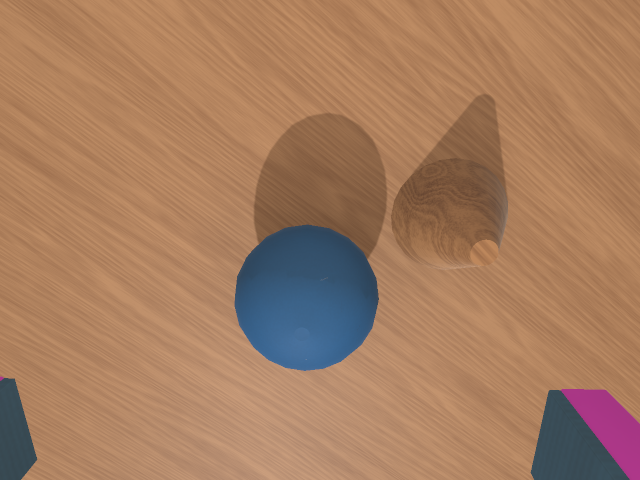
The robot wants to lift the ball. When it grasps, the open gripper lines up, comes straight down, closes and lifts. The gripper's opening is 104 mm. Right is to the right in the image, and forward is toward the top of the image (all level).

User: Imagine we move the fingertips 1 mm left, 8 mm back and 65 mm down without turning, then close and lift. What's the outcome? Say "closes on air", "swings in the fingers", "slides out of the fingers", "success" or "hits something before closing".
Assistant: slides out of the fingers

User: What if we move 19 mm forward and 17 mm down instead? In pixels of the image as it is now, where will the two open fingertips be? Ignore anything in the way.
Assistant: (59, 301) and (517, 308)

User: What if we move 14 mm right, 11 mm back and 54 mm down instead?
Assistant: (185, 327) and (497, 333)
